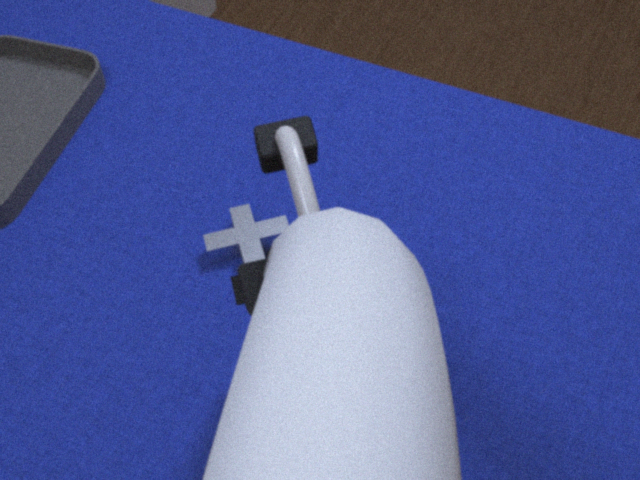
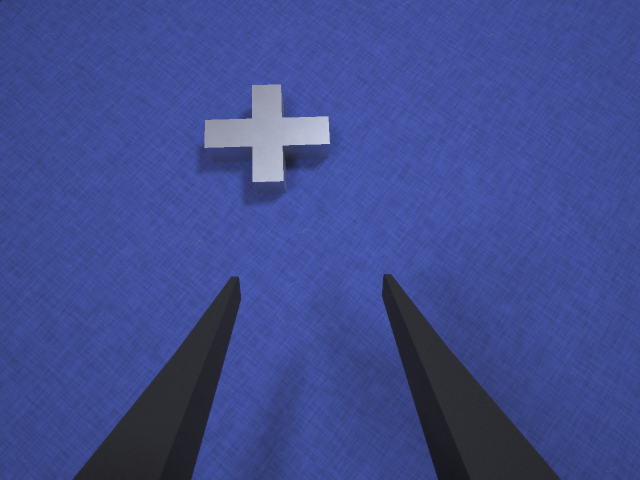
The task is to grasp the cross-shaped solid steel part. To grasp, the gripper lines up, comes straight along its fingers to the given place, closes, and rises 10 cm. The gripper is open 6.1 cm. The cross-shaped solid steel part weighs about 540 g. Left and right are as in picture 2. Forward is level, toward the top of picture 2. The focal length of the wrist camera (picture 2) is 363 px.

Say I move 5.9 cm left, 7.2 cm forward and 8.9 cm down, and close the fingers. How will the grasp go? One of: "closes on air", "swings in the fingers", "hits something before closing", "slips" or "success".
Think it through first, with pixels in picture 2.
Open fingertips: (184, 191) and (271, 190)
Their height above the table: 1.1 cm
Way in: a finger hits the cross-shaped solid steel part at (270, 184).
Answer: hits something before closing

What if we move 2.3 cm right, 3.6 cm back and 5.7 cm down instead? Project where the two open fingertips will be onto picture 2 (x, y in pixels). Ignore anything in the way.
(298, 356) and (405, 354)

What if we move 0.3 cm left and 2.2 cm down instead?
(243, 289) and (368, 287)

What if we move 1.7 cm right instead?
(279, 286) and (421, 284)

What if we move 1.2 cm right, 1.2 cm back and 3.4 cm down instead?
(275, 314) and (393, 312)

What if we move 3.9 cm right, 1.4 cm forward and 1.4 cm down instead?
(329, 259) and (456, 257)

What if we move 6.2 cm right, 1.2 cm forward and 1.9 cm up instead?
(395, 251) and (551, 249)

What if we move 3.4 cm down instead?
(252, 290) and (370, 288)

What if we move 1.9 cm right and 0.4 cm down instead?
(286, 287) and (424, 285)
